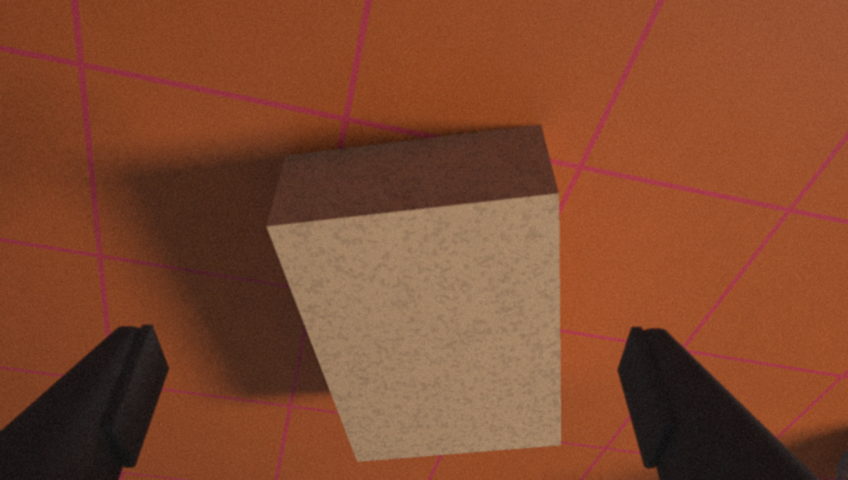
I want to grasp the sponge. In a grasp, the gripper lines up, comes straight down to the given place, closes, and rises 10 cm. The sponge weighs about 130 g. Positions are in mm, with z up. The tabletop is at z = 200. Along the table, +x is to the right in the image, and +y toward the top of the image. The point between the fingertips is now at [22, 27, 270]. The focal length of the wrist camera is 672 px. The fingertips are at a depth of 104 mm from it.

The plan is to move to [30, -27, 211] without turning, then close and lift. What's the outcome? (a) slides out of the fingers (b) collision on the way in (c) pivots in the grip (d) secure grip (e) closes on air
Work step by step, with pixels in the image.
Open fingertips: [303, 307] and [563, 308]
Their height above the table: 11 mm
Way in: clear.
The fingers overlap it by 15 mm from their tips.
Width at the pads: 63 mm
Once gripped, the pads press on it about 10° from head-on.
Weight: about 130 g
Center of mass: [437, 315], 1 mm horizontally from the middle of where it's gripped
The pads can hold that.
Answer: d

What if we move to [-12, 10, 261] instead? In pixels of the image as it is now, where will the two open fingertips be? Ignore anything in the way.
[10, 370] and [404, 371]

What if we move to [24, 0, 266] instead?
[216, 423] and [600, 424]

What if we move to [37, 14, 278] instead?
[263, 441] and [712, 442]

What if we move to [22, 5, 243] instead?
[227, 314] and [572, 315]

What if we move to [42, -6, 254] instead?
[323, 387] and [669, 388]

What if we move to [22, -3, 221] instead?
[253, 268] and [551, 270]
